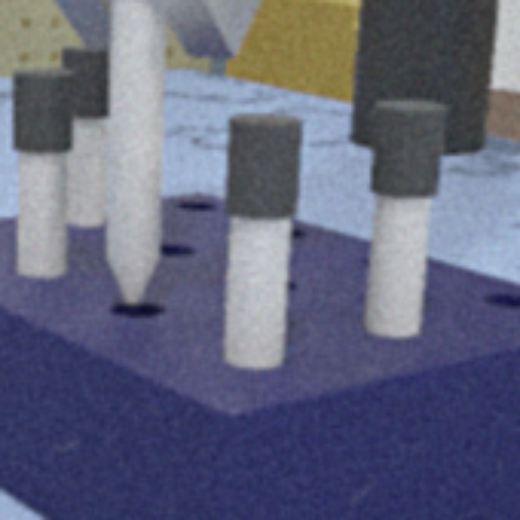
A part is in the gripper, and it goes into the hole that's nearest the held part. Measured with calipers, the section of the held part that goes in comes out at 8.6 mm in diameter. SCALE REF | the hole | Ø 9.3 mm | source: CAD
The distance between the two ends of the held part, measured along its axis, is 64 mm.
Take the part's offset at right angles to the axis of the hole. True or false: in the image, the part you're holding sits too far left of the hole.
True
